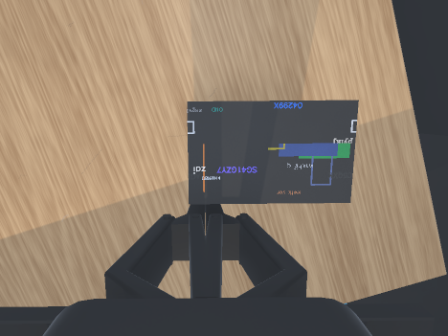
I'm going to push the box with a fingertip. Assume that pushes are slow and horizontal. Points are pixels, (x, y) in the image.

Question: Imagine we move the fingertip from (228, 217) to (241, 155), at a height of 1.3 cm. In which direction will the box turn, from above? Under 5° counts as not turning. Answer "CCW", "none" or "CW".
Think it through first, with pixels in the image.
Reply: In the image, it goes mostly up.
The center of mass is at (253, 142). Projected to the push's height, it's at (245, 138).
The push's line passes through the center of mass.
Pushing up, through the center of mass, slides it with almost no turn.
Answer: none
